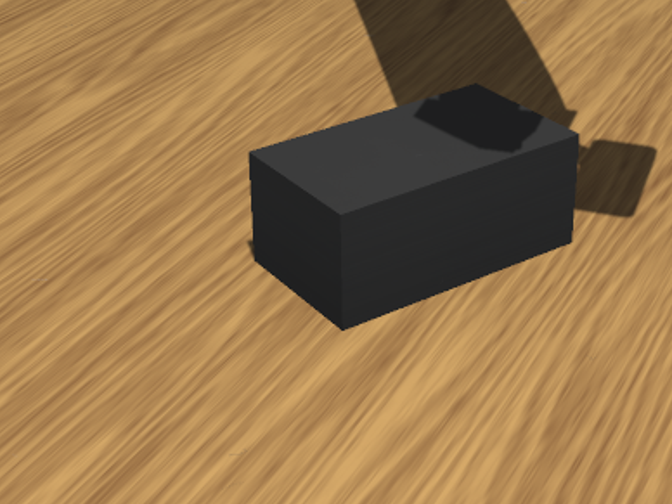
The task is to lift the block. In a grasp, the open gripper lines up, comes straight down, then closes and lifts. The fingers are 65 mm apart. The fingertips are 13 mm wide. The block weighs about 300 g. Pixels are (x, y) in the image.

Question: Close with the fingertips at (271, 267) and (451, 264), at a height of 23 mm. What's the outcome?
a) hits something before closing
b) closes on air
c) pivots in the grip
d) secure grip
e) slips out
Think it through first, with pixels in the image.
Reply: Way in: clear.
The fingers overlap it by 25 mm from their tips.
They meet a corner or a slope.
That's too steep for friction to hold.
Answer: e
